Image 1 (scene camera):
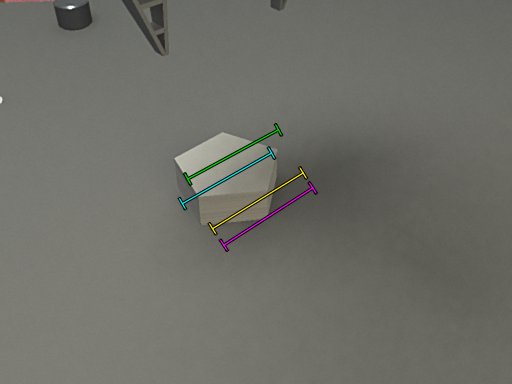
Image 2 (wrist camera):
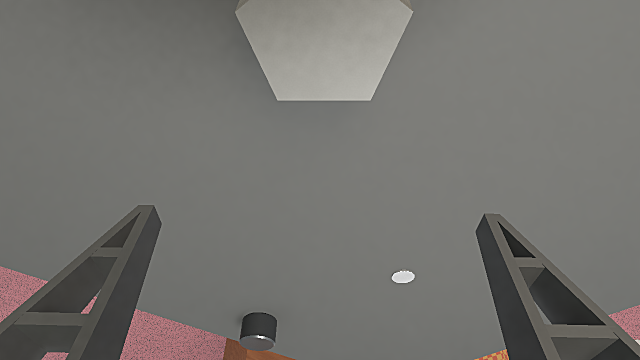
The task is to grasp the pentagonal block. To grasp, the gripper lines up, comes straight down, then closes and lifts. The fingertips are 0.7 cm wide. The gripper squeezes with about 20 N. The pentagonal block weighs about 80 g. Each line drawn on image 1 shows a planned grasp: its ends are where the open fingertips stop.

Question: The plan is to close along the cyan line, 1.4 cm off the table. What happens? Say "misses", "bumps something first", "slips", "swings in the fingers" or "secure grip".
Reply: secure grip

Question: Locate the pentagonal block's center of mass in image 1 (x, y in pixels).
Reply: [228, 178]
